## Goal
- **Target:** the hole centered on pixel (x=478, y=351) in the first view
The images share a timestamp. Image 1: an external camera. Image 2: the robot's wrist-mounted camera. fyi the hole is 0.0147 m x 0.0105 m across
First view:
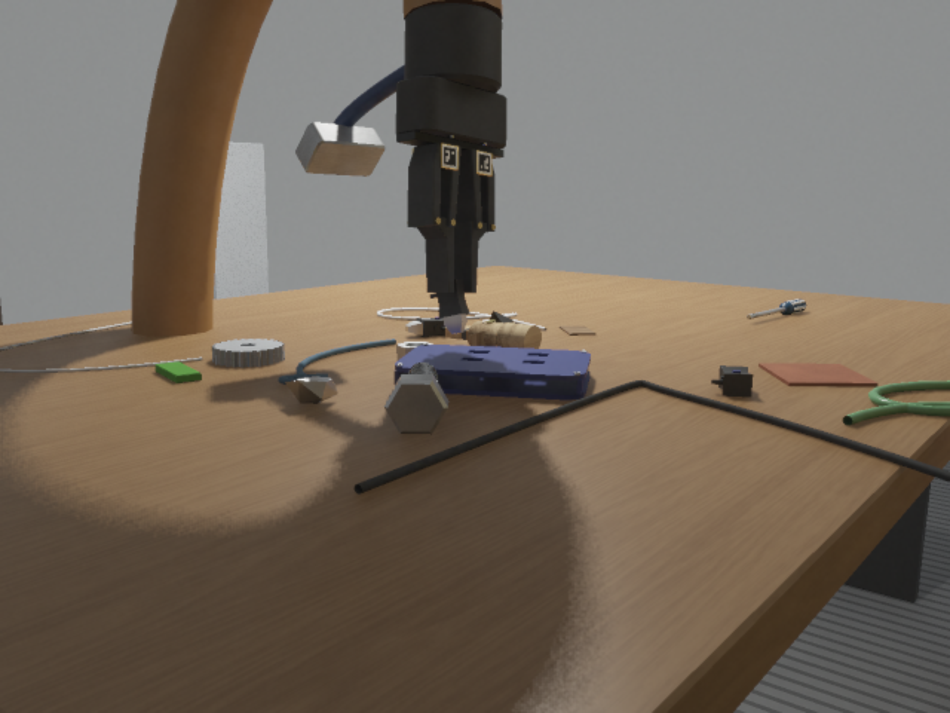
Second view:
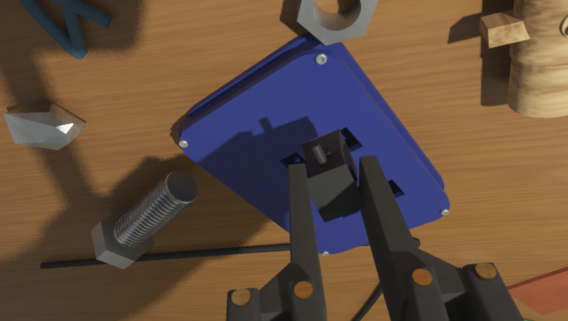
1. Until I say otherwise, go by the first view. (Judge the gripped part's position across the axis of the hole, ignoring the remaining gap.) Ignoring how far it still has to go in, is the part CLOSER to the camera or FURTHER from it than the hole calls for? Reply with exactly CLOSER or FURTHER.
FURTHER

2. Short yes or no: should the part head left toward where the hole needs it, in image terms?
No

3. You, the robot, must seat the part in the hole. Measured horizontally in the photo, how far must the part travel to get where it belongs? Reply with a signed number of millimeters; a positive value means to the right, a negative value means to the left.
+15.5 mm

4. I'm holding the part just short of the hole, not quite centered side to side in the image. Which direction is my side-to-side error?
Leftward.

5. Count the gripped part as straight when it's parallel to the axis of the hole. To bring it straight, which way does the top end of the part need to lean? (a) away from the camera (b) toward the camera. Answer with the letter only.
b

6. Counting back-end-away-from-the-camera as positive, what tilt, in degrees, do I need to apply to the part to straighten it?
-13 degrees

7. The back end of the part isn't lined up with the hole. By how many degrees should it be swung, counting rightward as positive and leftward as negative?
+11°
